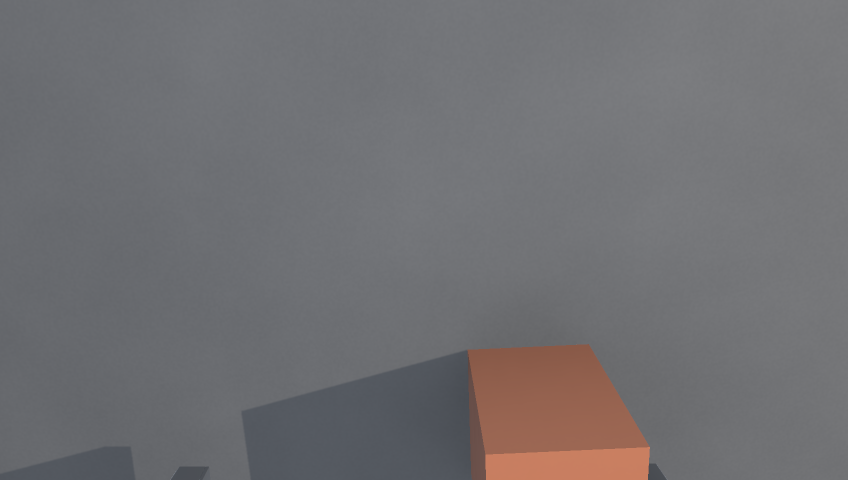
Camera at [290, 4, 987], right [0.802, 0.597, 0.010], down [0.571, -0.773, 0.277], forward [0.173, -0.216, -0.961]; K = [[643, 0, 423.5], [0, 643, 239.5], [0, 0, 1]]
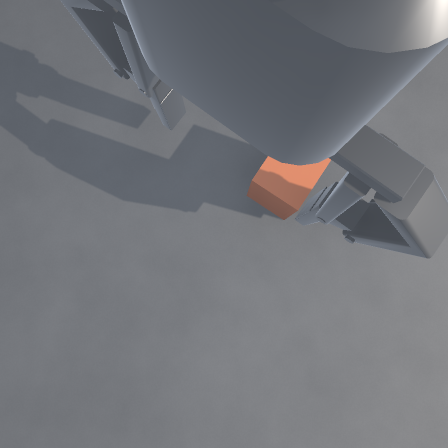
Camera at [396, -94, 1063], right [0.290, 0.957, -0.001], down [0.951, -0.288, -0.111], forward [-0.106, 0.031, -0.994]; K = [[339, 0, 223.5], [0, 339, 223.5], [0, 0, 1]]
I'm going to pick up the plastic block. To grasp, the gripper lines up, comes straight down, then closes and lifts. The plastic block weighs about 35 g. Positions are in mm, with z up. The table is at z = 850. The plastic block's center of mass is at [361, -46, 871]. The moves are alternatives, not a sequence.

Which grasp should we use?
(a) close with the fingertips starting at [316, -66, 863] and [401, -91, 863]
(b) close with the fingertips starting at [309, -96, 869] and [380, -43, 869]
(b)

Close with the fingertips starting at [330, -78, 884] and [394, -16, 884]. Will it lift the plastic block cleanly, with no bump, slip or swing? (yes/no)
yes

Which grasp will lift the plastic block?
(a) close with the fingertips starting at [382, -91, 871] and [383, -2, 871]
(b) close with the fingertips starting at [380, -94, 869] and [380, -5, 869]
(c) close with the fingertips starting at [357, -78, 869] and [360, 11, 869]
(c)

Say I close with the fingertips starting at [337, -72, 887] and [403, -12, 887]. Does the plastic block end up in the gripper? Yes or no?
Yes

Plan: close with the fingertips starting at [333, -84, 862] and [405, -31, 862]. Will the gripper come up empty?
No.
